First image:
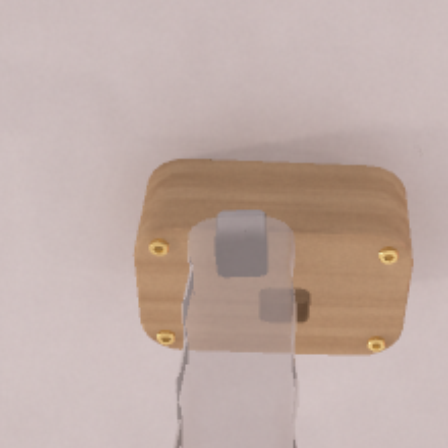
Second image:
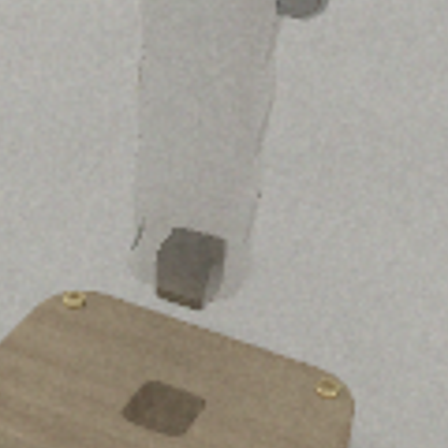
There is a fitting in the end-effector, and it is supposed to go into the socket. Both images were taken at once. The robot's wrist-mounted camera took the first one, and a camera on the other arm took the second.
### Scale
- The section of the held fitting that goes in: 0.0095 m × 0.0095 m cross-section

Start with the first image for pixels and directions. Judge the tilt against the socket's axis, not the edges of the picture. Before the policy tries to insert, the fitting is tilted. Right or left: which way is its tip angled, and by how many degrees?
Left, 2 degrees
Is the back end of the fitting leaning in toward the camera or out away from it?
away
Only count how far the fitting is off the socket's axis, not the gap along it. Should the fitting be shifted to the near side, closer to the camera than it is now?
No
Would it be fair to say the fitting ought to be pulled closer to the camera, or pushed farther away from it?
pushed
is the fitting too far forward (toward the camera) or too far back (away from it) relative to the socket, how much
too far forward, 26 mm
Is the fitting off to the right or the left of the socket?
It's off to the left.
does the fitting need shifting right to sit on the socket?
yes
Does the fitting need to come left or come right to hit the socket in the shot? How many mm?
Right, 9 mm
